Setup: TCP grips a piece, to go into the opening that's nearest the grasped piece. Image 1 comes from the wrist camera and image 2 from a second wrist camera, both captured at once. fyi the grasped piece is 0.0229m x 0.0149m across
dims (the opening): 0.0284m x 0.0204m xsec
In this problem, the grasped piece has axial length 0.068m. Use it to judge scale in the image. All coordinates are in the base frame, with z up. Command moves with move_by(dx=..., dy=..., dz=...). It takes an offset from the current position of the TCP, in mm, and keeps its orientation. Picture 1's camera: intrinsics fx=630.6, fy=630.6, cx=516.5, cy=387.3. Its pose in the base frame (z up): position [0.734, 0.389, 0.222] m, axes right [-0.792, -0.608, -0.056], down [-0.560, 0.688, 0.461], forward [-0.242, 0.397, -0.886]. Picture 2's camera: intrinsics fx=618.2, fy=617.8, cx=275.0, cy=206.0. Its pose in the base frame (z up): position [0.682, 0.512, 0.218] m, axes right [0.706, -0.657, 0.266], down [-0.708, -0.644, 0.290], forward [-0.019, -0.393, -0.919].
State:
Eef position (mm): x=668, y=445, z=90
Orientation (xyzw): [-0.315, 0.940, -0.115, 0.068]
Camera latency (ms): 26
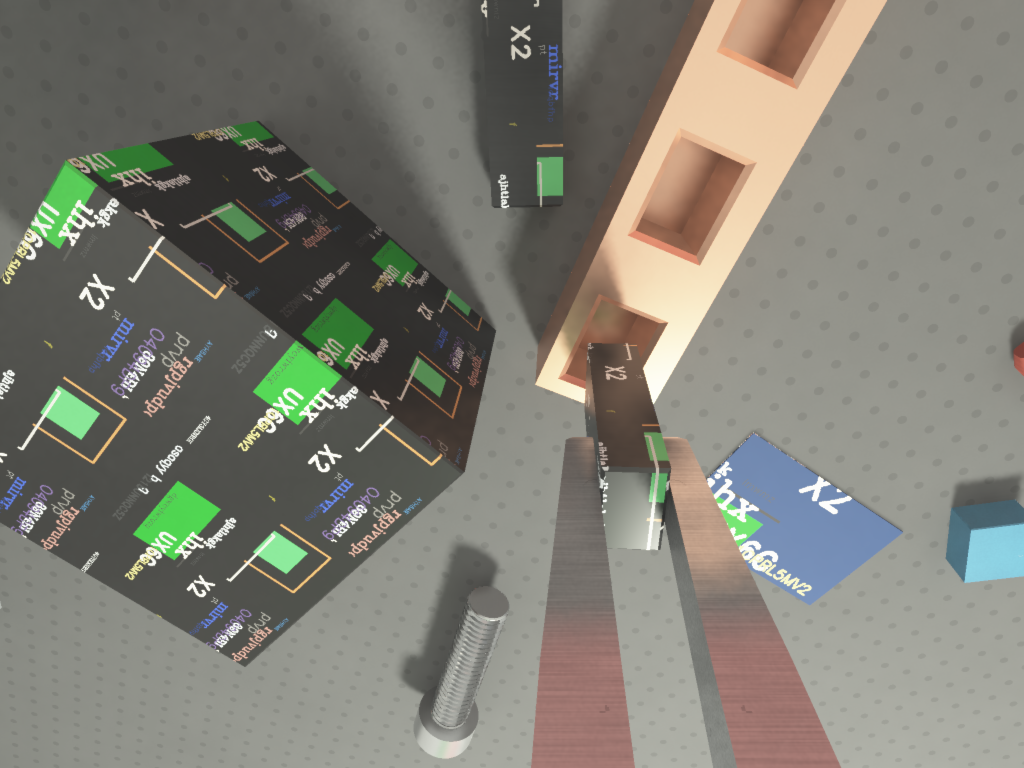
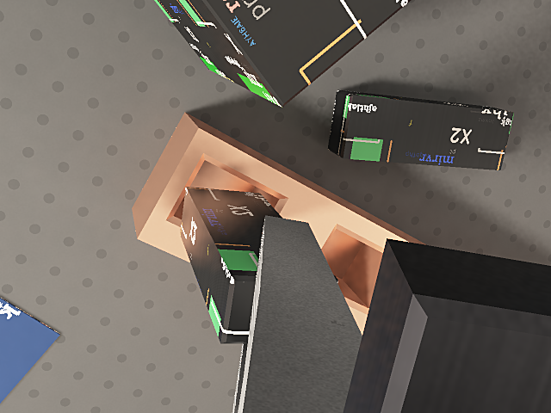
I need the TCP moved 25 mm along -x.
move_by(dx=-25, dy=0, dz=0)

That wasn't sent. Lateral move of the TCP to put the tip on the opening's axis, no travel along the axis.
move_by(dx=2, dy=-4, dz=0)
